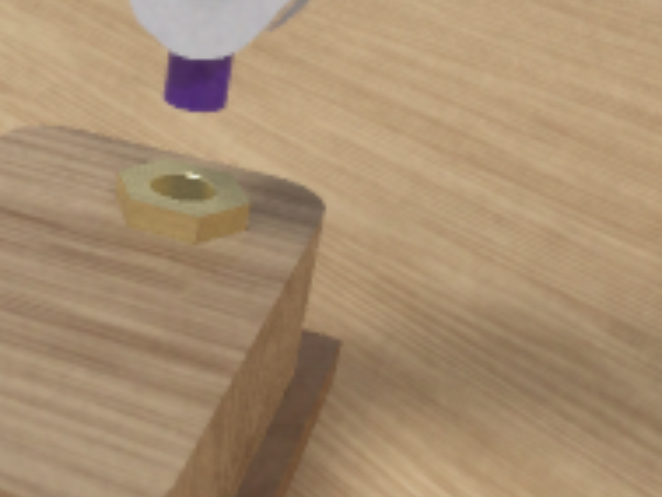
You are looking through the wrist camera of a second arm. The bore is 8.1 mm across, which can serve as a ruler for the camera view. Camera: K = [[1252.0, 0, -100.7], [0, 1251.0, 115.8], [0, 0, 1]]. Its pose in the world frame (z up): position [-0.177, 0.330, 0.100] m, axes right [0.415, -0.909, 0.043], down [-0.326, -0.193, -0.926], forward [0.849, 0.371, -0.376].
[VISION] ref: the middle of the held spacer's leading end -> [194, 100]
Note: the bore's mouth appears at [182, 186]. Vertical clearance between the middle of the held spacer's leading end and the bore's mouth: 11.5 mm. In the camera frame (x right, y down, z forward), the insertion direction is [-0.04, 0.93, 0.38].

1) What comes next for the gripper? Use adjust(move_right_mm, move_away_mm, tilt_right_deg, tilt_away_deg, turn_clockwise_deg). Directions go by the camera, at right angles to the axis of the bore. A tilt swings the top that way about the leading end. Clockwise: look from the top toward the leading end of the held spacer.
adjust(0.1, 0.1, 0, 0, 0)

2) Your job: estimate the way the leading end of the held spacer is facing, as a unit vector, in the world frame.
[0.00, 0.00, -1.00]

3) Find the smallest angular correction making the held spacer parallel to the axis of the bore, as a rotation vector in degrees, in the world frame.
[0, 0, 0]

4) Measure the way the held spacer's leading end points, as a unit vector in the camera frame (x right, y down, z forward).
[-0.04, 0.93, 0.38]

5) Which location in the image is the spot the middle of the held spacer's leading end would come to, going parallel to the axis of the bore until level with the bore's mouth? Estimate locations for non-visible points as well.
[182, 186]
